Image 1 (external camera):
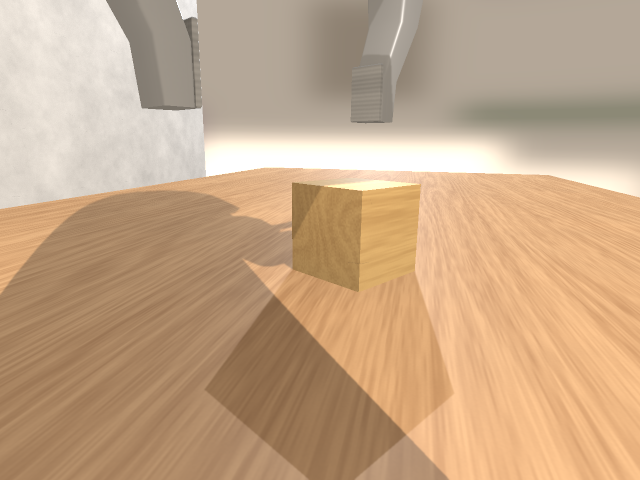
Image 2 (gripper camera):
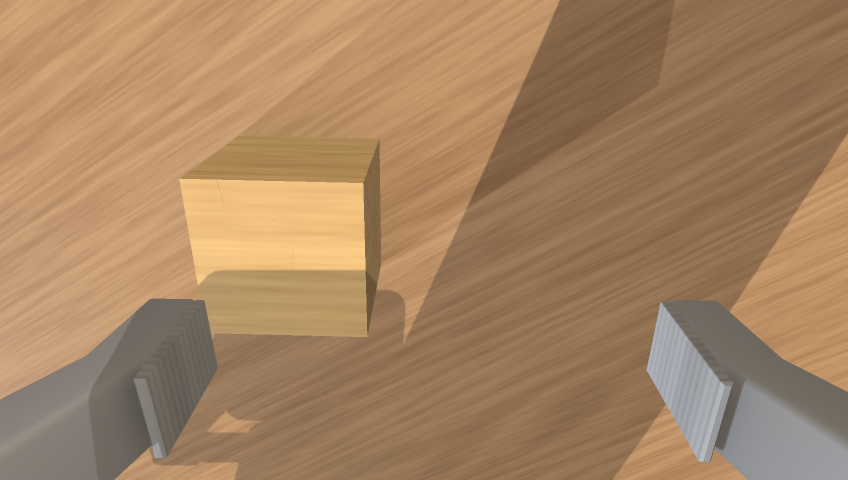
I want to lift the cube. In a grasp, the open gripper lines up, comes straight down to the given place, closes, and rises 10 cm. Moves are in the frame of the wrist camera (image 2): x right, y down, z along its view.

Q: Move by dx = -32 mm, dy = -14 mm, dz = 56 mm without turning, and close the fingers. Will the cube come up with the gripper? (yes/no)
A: yes

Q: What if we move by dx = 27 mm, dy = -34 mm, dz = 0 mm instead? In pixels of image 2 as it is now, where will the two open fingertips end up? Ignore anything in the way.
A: [343, 169] and [784, 169]

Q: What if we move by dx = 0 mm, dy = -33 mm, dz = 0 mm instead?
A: [212, 174] and [652, 174]
